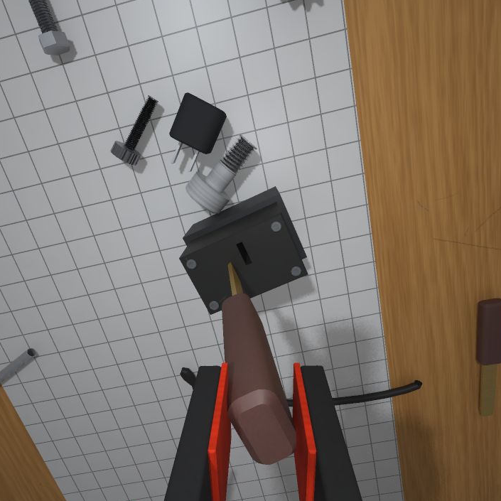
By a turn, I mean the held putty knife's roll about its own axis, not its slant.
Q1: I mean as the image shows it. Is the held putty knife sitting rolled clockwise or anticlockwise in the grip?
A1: anticlockwise

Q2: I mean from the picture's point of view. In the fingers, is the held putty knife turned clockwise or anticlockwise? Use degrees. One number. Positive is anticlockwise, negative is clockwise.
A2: 23

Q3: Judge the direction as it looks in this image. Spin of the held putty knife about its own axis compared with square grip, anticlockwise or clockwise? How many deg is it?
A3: anticlockwise, 23°

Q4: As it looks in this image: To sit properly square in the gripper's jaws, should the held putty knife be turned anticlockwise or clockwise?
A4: clockwise

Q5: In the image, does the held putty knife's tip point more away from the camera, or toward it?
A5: away
